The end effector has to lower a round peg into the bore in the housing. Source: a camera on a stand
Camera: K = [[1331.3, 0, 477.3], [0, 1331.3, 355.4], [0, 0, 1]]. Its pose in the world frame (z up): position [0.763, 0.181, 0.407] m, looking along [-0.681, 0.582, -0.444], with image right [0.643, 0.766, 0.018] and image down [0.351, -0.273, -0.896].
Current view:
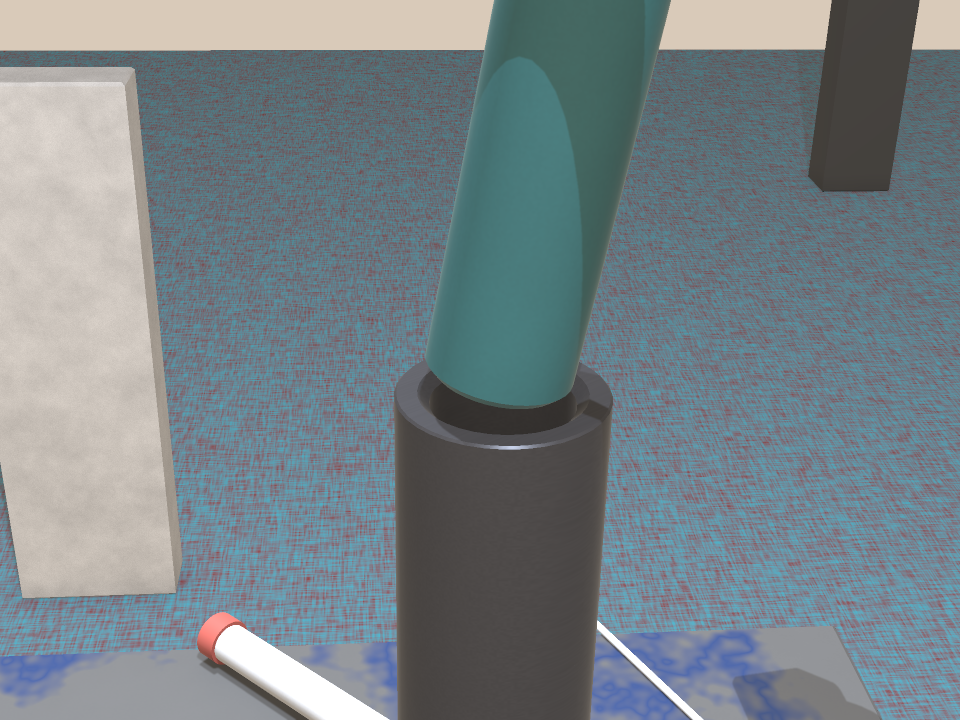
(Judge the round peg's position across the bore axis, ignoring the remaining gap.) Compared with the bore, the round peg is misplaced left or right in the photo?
Left
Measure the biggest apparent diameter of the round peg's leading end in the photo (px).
131
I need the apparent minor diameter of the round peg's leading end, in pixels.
60
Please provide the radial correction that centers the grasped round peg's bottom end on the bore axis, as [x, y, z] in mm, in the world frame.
[-1.5, 2.7, 0.0]
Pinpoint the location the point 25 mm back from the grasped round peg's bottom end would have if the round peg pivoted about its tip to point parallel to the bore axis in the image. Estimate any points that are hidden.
[501, 233]
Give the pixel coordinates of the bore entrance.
[503, 392]
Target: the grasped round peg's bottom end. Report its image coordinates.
[497, 375]
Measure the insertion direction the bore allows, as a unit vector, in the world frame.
[0.00, 0.00, -1.00]
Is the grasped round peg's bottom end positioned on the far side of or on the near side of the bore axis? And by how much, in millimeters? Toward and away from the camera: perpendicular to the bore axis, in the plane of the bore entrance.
2.9 mm to the near side
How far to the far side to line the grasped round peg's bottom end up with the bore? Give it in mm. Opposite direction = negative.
+2.9
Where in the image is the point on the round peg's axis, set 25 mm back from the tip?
[528, 236]
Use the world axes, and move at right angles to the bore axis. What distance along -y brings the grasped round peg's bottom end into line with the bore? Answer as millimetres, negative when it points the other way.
-2.7
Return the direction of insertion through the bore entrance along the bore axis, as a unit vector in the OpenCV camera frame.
[-0.02, 0.90, 0.44]
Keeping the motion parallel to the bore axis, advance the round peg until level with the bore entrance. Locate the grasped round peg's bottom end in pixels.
[497, 400]
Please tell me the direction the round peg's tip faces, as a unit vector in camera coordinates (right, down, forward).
[-0.19, 0.87, 0.45]
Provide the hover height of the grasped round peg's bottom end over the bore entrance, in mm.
4.7
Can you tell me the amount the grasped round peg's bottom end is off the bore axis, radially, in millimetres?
3.1
